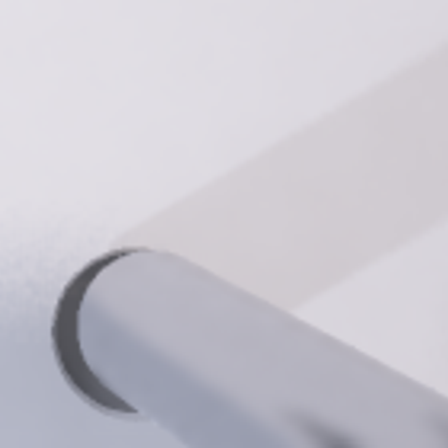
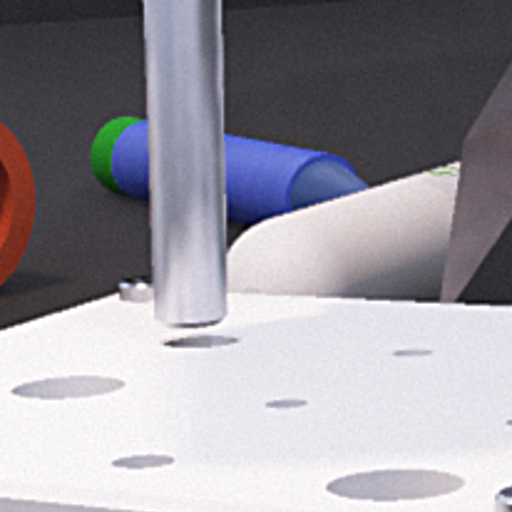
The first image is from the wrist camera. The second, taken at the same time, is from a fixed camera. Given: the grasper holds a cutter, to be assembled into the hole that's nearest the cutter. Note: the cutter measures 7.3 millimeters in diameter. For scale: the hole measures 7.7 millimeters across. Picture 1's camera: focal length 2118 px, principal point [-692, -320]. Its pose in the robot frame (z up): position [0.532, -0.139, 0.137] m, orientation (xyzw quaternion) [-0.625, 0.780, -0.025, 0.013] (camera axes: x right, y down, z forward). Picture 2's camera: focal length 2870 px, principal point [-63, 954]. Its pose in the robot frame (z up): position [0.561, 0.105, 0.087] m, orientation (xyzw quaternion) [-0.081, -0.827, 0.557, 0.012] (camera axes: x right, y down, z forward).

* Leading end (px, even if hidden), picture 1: [147, 323]
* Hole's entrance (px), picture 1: [137, 334]
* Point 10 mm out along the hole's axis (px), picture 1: [228, 392]
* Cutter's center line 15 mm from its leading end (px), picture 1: [298, 418]
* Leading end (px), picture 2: [191, 323]
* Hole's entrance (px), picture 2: [201, 340]
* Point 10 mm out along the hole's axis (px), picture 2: [197, 237]
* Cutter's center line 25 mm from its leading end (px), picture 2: [183, 59]
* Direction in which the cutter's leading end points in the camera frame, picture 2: [0.06, 0.92, 0.38]
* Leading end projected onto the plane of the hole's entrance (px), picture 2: [191, 340]
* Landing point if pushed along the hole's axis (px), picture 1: [133, 315]
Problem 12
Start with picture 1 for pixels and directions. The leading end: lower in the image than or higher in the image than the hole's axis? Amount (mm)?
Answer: Higher, 0.9 mm
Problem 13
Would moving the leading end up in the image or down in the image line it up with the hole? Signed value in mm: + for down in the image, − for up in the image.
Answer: +0.9
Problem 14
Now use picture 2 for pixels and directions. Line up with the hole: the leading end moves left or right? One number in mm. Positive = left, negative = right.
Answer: -0.9
